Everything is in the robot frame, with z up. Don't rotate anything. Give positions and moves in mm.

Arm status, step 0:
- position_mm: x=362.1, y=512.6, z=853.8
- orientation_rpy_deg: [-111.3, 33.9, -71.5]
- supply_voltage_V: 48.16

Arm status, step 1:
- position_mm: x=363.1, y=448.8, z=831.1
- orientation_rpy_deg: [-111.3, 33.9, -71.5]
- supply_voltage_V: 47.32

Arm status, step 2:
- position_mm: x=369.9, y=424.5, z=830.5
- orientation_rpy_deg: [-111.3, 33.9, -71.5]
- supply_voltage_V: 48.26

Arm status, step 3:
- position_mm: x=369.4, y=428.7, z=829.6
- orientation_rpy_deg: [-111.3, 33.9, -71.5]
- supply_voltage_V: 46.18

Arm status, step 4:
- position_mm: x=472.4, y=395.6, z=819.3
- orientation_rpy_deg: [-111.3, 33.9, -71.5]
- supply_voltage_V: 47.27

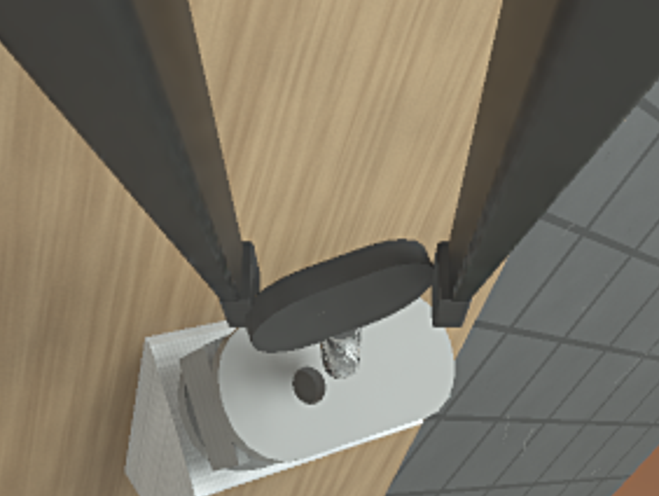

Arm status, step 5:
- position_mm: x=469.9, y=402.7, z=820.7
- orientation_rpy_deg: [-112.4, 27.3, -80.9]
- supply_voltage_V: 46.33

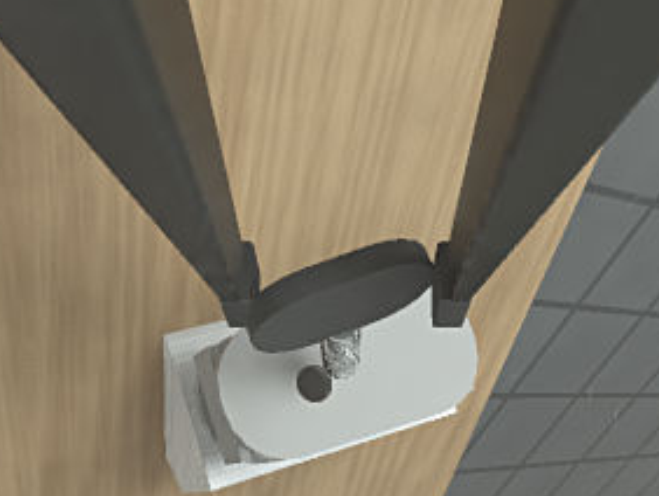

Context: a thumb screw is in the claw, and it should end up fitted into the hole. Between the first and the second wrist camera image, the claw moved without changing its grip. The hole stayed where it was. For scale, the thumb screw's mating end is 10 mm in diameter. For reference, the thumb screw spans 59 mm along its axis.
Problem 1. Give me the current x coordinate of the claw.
469.9
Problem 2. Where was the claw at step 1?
x=363.1, y=448.8, z=831.1
